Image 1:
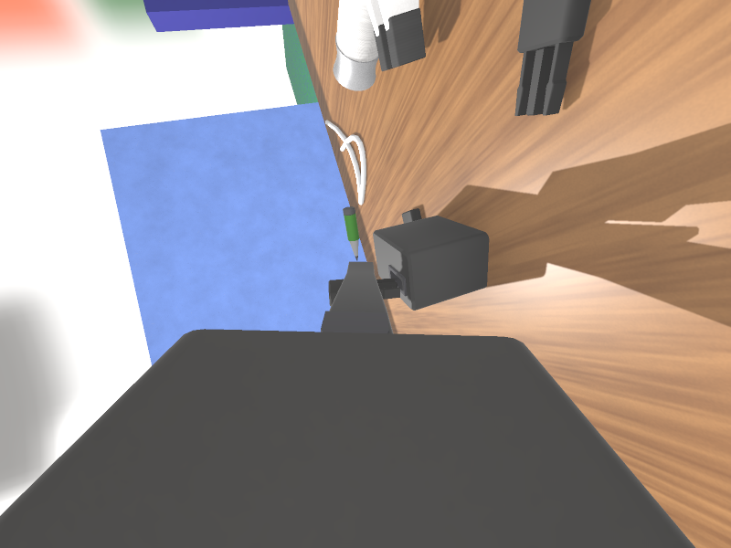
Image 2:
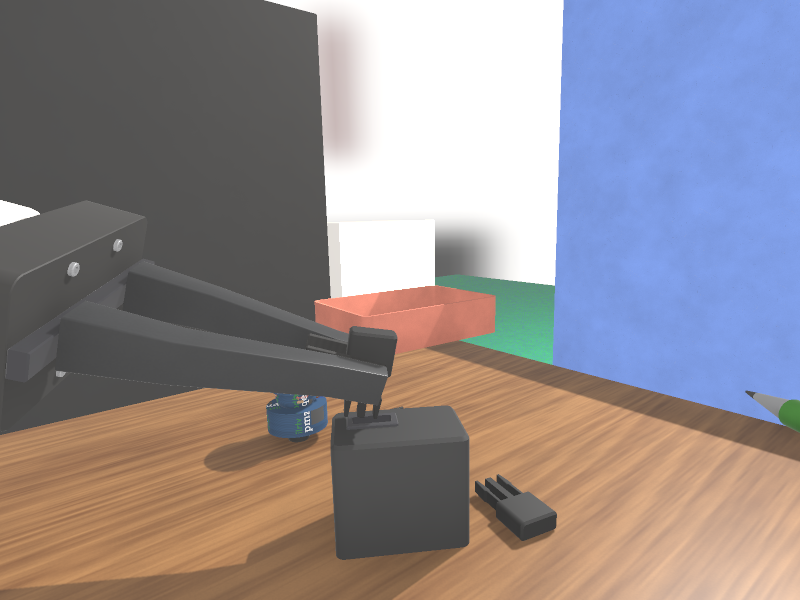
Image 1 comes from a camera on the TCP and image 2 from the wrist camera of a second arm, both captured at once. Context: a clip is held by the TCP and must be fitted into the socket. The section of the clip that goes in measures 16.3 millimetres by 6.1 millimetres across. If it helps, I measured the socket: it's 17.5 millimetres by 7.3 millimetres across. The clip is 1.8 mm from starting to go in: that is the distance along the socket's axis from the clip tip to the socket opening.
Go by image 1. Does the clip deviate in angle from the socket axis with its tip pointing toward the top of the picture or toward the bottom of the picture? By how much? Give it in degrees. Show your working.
Tip at x=397, y=287
30 mm back along its center line: x=346, y=291
If it were straight, that would be at x=348, y=302
The difference has a component of 10.5 px toward the top of the picture
At about 1.76 px/mm, that's 10.5 / 1.76 = 6.0 mm
Its back end leans asin(6.0 / 30) = 12° that way, so its tip points toward the bottom of the picture
Answer: 12 degrees down
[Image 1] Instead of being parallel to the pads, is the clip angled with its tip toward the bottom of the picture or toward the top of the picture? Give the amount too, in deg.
3 degrees up
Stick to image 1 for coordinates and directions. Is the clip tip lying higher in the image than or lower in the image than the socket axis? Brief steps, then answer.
Tip at x=397, y=287, socket at x=396, y=280
Gap along the axis ≈ 1.8 mm
Pushed straight in, it lands at x=399, y=286
Its miss has a component of 7.3 px toward the bottom of the picture
Scale that way ≈ 1.68 px/mm
Offset = 7.3 / 1.68 = 4.3 mm
Answer: Lower
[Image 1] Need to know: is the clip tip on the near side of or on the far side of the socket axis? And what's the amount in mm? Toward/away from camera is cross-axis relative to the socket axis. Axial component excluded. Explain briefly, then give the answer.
Image 1: tip at x=397, y=287, socket at x=396, y=280
Image 2: tip at x=360, y=414, socket at x=371, y=419
Let g be the gap along the axis, d the offset away from image 1's camera, and s the offset downward in image 1
s ≈ 4.3 mm
In image 1 it looks 0.6 mm out along the axis: 0.95 g + 0.32 d = 0.6
In image 2 it looks -5.1 mm across the axis (right is positive): 0.85 d - 0.53 s = -5.1
Solving: g = 1.7 mm, d = -3.3 mm
Answer: 3.3 mm to the near side
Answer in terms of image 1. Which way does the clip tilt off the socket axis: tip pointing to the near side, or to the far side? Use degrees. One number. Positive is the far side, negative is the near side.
-5
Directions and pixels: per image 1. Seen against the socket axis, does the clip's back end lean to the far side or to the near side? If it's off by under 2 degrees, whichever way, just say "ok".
Far side
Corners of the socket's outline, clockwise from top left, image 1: x=389, y=269, x=401, y=280, x=402, y=291, x=391, y=279
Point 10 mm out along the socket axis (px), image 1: x=380, y=284
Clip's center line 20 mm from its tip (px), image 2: x=366, y=373
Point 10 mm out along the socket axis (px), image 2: x=371, y=397
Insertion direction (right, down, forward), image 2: [0.02, 0.99, 0.17]
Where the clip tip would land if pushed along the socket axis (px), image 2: x=360, y=418
